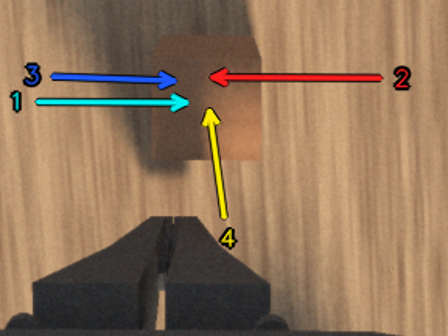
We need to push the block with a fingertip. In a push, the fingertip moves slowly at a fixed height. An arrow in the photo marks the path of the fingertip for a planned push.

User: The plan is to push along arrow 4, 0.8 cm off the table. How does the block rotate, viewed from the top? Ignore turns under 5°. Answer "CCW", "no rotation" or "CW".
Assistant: no rotation
